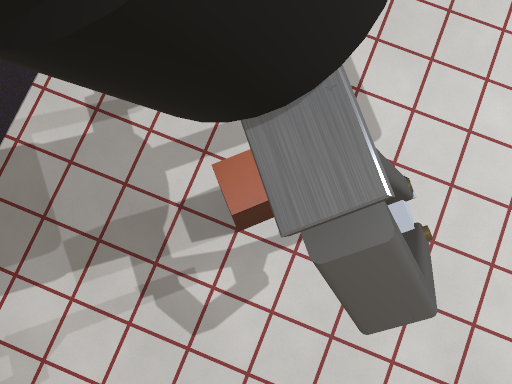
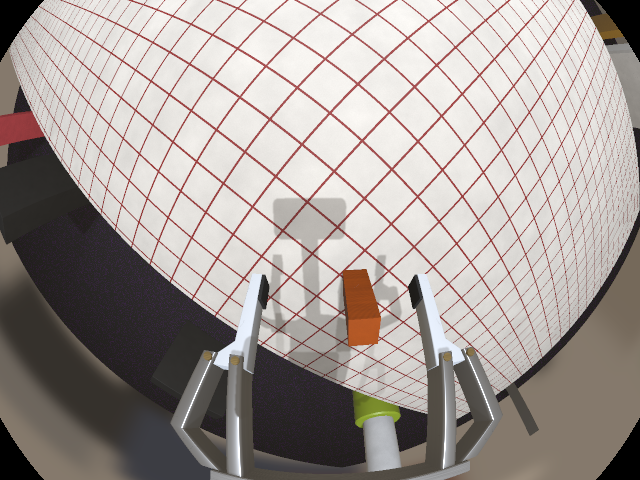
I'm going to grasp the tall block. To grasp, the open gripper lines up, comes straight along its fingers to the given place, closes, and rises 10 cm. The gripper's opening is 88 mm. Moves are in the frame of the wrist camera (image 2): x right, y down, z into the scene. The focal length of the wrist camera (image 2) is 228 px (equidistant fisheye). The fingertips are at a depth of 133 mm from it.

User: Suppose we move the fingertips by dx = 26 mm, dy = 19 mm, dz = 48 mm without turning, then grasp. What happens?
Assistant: It's held firmly, and lifts cleanly.
